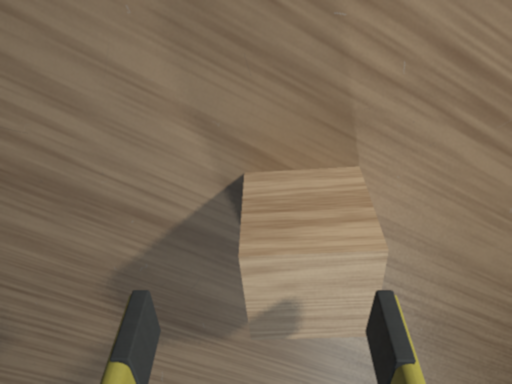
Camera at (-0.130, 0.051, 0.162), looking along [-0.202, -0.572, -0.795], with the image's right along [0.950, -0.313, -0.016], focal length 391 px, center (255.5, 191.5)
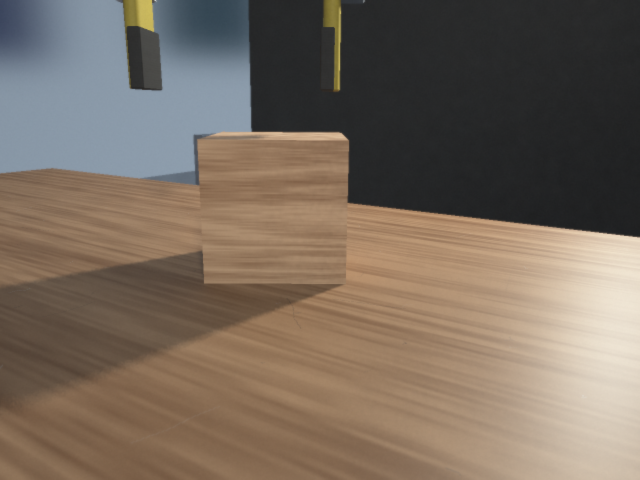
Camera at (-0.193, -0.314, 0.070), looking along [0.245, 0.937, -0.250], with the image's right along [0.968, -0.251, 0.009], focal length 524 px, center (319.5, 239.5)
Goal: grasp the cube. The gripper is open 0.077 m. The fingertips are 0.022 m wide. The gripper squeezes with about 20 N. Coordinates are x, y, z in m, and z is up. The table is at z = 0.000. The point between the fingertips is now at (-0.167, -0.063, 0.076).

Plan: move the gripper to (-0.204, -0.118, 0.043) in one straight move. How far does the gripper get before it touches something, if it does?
About 0.043 m

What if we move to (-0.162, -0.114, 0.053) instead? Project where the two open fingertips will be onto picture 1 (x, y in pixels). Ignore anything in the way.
(225, 330) and (386, 331)

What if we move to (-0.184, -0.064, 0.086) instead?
(109, 343) and (328, 344)

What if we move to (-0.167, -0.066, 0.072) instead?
(162, 307) and (368, 308)
